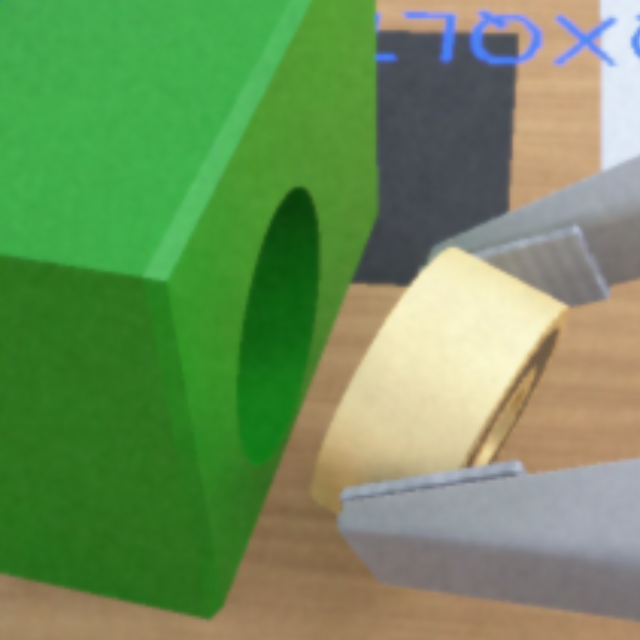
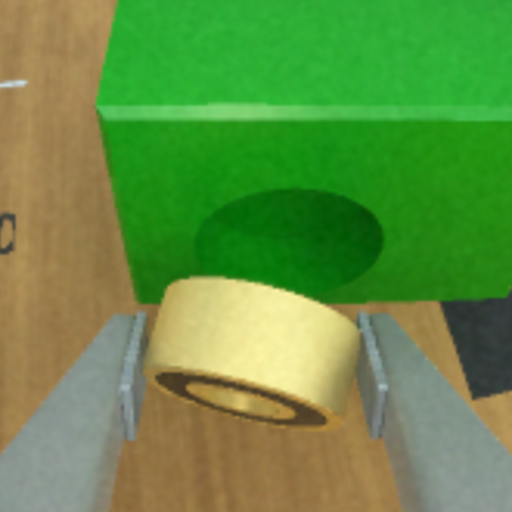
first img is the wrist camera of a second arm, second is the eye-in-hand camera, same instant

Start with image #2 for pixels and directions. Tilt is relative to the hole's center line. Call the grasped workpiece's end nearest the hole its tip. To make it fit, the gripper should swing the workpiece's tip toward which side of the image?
Left
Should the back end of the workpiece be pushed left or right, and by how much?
Right, 15.5°
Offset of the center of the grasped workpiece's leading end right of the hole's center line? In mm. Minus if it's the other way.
-7
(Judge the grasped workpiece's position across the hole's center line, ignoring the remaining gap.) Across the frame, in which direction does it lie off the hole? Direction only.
left
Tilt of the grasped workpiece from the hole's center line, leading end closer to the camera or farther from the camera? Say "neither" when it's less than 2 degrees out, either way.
closer
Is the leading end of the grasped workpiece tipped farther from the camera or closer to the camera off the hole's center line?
closer
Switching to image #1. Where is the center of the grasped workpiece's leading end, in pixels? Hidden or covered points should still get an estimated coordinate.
(387, 377)
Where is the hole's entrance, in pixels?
(281, 328)
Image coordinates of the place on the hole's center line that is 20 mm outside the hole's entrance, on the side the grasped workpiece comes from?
(403, 348)
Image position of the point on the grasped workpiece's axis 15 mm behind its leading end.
(471, 424)
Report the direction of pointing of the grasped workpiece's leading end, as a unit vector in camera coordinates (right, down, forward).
[-0.84, -0.50, 0.20]
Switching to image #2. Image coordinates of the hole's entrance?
(289, 249)
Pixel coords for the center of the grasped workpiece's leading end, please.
(262, 320)
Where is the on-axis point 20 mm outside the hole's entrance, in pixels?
(292, 323)
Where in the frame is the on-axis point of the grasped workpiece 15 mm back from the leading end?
(245, 384)
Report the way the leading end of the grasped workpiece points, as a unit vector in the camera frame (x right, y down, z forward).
[0.26, -0.83, 0.50]
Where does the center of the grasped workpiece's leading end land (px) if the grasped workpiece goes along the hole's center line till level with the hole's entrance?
(261, 249)
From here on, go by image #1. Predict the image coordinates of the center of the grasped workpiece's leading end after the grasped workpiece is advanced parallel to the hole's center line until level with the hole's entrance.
(269, 357)
